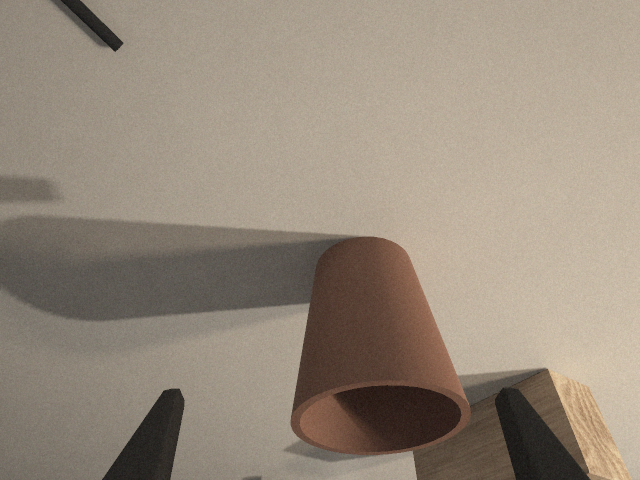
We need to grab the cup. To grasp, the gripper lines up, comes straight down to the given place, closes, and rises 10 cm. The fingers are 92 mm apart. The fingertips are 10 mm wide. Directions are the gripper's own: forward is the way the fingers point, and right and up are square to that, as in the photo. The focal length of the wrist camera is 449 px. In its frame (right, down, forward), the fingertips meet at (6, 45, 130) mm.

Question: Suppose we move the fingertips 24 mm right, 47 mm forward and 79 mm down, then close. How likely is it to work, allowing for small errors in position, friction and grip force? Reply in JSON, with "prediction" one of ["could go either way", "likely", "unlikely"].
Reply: {"prediction": "unlikely"}

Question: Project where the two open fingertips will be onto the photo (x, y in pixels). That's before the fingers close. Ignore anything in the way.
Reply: (283, 376) and (470, 376)

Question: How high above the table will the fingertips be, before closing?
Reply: 39 mm

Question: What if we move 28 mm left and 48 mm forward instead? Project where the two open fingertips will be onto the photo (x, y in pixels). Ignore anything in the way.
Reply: (131, 267) and (384, 268)

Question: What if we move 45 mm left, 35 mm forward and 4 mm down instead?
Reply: (72, 302) and (337, 303)
